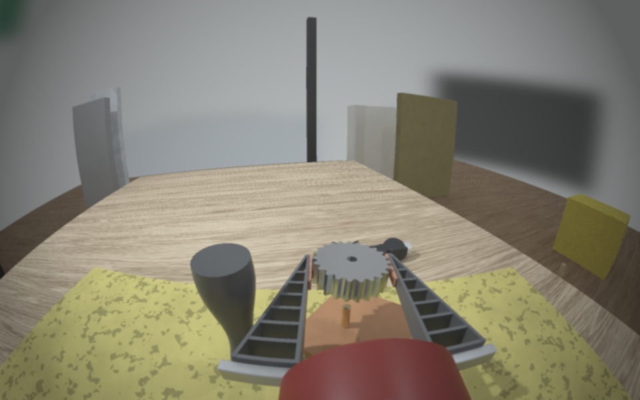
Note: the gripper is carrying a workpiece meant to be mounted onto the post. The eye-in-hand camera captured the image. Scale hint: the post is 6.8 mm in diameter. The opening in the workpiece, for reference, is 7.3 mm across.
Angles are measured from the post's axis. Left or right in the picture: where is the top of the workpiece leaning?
Right
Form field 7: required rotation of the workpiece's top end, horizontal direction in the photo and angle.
Left, 4°
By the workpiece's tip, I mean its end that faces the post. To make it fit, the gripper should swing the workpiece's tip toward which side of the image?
Right
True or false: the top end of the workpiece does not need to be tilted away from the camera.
True
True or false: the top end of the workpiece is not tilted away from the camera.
False
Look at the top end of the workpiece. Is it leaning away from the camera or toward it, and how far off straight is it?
Away from the camera, 3 degrees
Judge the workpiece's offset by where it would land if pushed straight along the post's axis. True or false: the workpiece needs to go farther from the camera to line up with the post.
True
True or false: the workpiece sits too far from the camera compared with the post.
False
